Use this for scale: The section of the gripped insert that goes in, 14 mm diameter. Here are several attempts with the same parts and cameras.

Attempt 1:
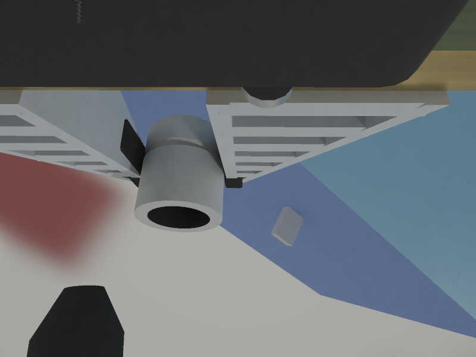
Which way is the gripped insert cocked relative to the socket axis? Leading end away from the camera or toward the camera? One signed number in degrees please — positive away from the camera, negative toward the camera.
-1

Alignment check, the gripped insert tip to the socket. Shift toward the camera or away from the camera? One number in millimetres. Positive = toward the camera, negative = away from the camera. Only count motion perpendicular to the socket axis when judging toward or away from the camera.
-6

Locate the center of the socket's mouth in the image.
(179, 218)

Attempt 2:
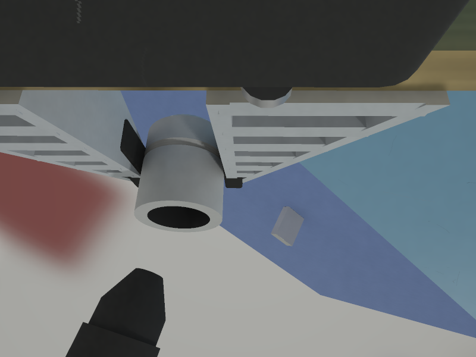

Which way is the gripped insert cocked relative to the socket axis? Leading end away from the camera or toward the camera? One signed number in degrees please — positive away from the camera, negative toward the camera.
0

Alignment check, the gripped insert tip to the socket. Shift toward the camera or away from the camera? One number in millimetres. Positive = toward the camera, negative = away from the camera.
4

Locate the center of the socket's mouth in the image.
(179, 218)

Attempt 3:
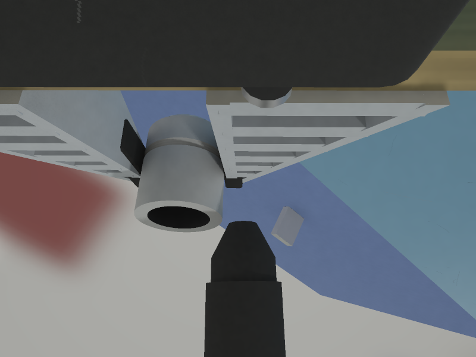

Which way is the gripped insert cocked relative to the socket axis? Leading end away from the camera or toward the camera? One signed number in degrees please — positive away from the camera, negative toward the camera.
-7

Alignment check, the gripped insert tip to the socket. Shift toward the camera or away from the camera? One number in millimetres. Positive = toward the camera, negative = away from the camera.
-2

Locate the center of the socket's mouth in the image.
(179, 218)

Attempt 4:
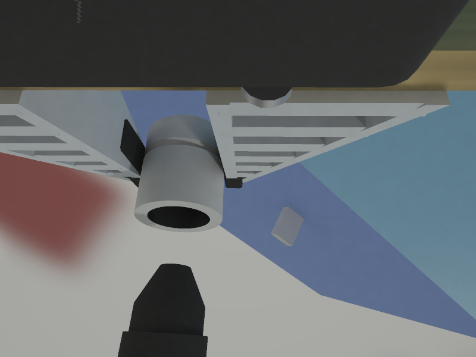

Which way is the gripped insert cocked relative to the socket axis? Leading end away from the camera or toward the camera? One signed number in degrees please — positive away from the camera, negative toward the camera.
0

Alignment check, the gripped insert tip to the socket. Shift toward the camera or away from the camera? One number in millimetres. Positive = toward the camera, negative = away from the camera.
-1

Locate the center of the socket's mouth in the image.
(179, 218)

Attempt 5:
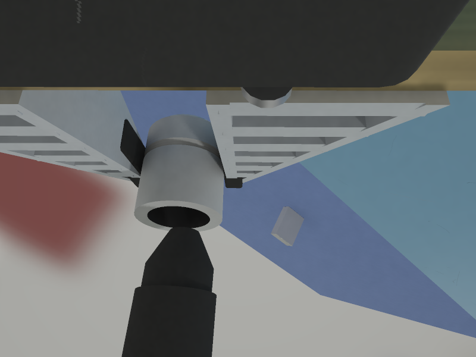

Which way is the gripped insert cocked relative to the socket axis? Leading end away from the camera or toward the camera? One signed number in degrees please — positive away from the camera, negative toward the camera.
0

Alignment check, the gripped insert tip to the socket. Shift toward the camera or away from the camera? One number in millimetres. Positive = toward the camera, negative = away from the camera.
-3

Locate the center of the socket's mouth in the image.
(179, 218)

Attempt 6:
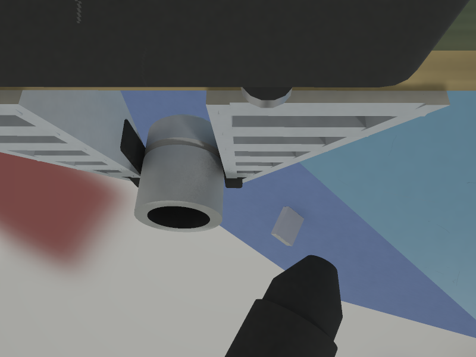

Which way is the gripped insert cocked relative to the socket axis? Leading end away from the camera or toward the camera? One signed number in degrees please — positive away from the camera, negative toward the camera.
5

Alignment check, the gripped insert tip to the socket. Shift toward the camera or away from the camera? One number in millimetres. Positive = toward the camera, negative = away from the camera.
-5

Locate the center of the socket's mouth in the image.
(179, 218)
